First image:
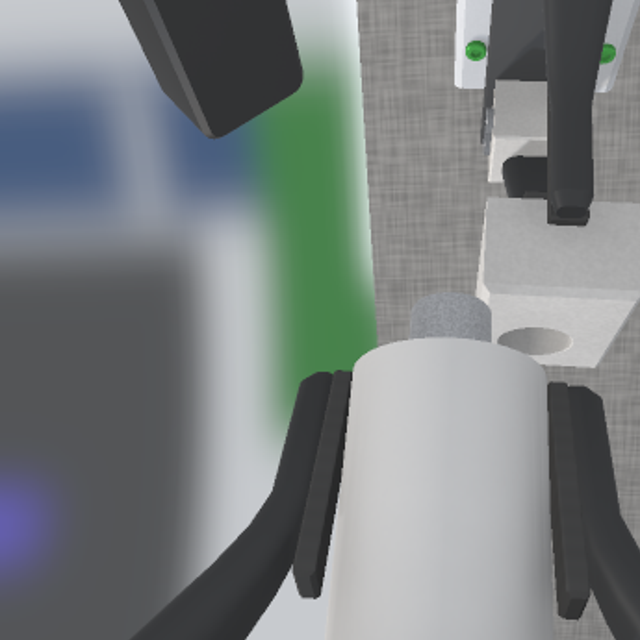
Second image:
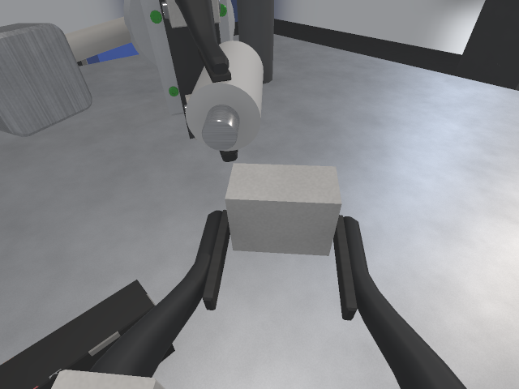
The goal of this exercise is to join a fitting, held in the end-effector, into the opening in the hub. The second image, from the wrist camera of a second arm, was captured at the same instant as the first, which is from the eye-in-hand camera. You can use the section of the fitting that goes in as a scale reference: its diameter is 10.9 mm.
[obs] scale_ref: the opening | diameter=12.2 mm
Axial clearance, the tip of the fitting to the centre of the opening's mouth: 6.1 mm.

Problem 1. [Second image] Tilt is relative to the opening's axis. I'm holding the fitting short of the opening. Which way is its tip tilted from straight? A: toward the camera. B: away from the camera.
A
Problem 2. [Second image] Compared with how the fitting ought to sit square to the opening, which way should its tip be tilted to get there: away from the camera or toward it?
Away from the camera
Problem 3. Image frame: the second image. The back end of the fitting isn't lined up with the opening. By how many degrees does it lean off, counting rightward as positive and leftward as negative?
-3.0°
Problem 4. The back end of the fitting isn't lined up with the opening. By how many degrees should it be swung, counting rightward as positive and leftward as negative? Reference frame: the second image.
+3.0°
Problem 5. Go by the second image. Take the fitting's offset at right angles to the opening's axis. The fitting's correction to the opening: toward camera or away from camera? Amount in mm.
Away from camera, 10.7 mm.
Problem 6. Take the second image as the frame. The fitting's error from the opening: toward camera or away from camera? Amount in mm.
Toward camera, 10.7 mm.
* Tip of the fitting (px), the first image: (451,311)
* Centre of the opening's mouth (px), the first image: (534,342)
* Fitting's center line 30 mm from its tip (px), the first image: (442,538)
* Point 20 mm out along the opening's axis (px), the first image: (533,458)
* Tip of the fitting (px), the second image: (219,136)
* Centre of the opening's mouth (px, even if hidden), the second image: (294,187)
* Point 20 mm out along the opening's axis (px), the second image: (294,149)
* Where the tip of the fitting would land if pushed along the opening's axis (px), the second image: (215,148)
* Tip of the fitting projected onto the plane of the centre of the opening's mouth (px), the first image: (453,271)
